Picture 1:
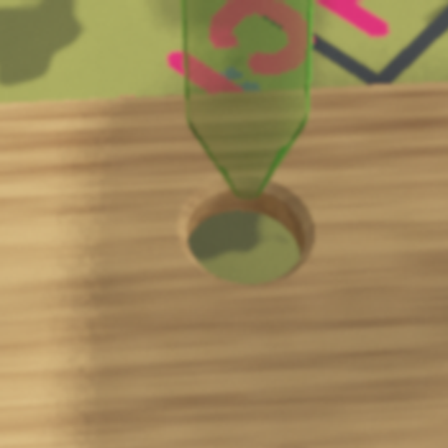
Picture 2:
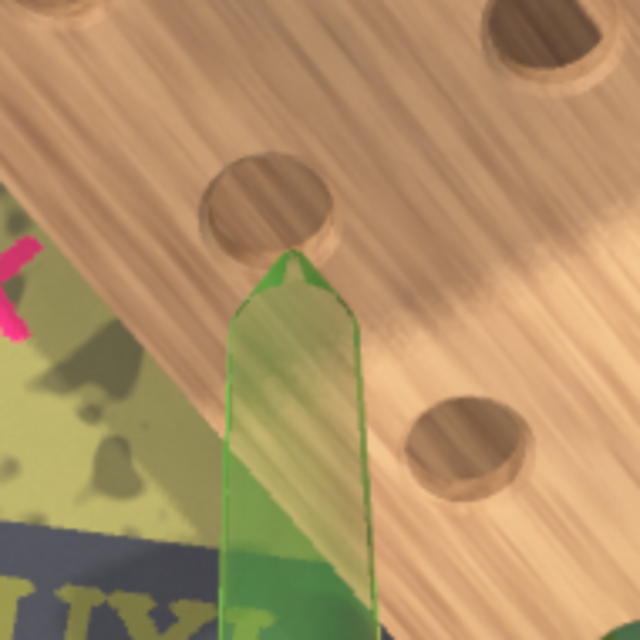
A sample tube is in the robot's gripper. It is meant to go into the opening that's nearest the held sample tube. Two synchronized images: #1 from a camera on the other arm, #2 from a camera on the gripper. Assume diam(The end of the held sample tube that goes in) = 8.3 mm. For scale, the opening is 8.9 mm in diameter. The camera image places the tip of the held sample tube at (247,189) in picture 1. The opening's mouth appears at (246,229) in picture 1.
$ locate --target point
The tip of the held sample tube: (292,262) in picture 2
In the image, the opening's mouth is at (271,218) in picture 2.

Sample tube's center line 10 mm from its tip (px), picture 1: (247,81)
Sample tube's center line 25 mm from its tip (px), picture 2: (297,554)
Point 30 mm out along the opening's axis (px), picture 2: (275,497)
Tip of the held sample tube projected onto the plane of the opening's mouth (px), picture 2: (291,216)
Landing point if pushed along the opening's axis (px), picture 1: (239,243)
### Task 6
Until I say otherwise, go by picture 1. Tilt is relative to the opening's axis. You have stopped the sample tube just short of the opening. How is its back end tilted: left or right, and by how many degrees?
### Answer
Left, 6°
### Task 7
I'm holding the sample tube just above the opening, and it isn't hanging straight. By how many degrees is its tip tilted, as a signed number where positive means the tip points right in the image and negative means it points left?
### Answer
6°
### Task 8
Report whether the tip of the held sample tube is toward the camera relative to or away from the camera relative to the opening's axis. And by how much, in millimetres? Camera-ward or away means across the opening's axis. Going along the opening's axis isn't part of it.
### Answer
Toward, 1.4 mm
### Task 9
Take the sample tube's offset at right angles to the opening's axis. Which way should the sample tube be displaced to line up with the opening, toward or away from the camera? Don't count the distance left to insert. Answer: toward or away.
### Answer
away
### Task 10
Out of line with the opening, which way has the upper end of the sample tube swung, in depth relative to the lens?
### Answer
Away from the lens
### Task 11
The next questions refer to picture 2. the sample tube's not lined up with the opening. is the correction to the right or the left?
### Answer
to the left
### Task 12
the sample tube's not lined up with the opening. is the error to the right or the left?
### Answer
to the right
